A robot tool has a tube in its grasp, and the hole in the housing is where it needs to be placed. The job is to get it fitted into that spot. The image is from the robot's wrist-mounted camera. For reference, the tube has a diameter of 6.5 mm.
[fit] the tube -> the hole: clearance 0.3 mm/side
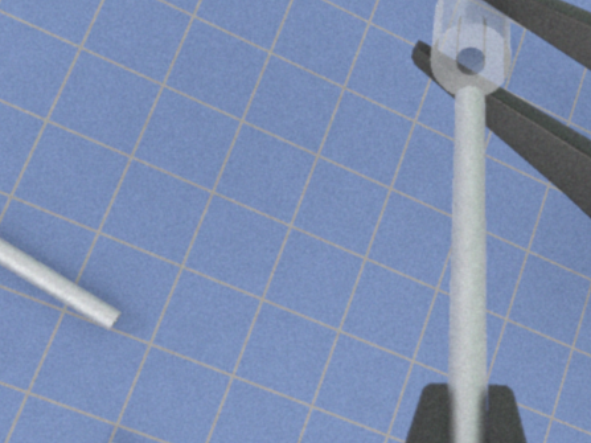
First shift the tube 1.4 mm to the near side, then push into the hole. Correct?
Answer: No. That move goes the wrong way. Swing the tube's tail end 4.9 degrees to the near side, pivoting on its leading end. Shift the tube 1.4 mm to the far side. Then slide it straight in.
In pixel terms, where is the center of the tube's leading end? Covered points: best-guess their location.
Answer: (470, 98)
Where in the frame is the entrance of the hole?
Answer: (470, 61)
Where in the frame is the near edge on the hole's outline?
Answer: (471, 47)
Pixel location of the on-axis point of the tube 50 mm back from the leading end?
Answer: (468, 257)
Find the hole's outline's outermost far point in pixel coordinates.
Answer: (470, 75)
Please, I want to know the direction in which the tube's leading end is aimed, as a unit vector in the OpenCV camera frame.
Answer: [0.03, -0.78, 0.63]
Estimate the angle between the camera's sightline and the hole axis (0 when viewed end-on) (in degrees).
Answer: 27.7 degrees
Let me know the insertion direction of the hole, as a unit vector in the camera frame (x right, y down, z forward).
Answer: [0.04, -0.72, 0.69]
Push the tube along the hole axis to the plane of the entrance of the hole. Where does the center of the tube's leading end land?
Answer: (471, 55)
